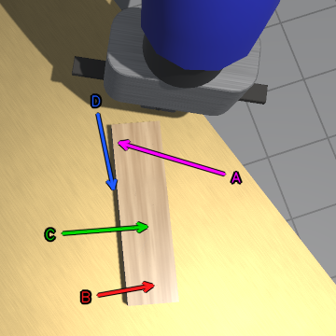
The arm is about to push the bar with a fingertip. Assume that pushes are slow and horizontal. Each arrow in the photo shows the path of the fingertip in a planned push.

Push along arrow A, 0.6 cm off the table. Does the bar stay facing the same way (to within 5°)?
No.
